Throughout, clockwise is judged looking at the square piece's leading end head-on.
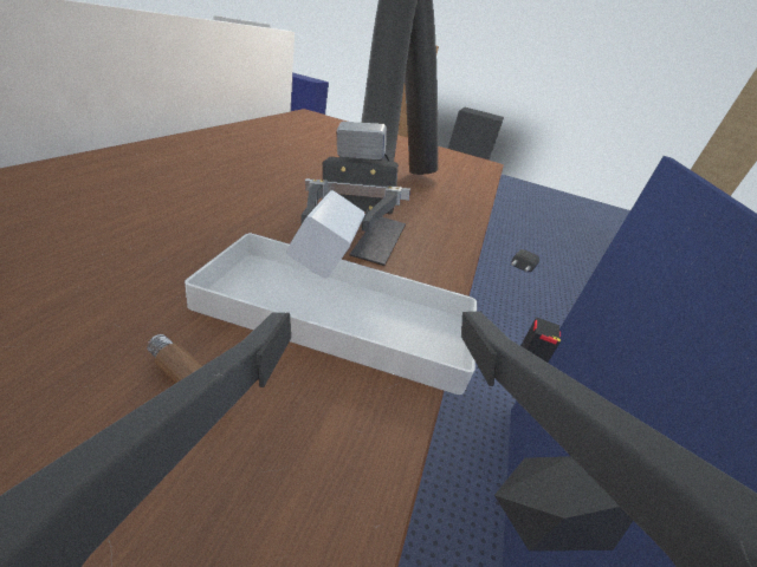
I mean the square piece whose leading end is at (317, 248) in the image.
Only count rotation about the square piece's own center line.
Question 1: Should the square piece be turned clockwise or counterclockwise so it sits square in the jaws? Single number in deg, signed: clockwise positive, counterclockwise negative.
-30
